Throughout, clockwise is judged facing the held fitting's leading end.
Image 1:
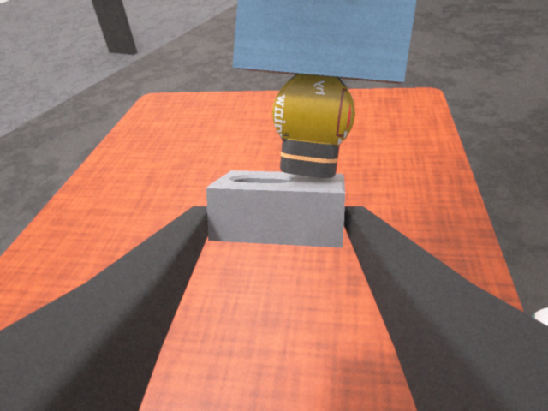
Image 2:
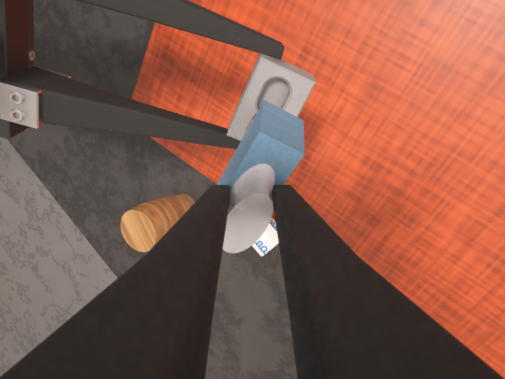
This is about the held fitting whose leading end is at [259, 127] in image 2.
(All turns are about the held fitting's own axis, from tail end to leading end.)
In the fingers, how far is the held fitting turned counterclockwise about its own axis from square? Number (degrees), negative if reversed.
27
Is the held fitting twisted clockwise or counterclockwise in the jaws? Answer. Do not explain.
counterclockwise
